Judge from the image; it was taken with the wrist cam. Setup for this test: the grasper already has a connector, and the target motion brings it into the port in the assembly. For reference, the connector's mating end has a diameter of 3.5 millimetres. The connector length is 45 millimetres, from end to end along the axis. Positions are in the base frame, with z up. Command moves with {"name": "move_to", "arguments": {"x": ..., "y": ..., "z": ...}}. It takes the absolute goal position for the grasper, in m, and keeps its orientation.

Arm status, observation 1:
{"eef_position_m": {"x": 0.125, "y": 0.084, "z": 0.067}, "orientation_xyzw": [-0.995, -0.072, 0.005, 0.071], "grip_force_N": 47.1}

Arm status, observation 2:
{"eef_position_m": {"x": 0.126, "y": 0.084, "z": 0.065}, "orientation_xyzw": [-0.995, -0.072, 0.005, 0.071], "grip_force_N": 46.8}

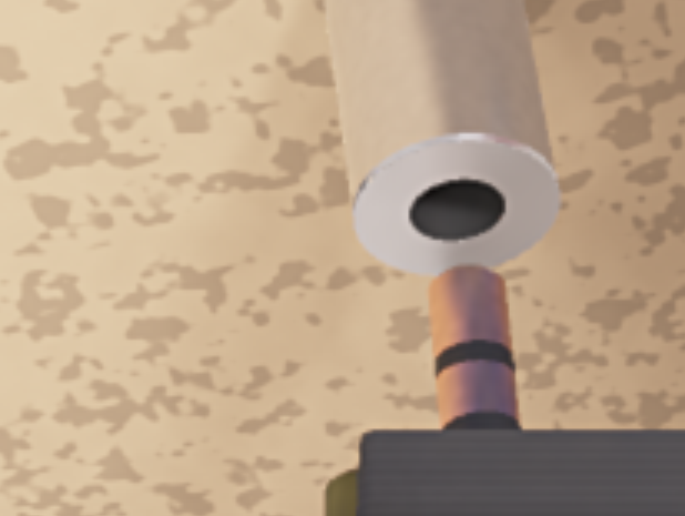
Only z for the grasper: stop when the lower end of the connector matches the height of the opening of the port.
{"name": "move_to", "arguments": {"x": 0.126, "y": 0.084, "z": 0.064}}

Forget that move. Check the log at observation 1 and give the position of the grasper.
{"x": 0.125, "y": 0.084, "z": 0.067}

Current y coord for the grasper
0.084
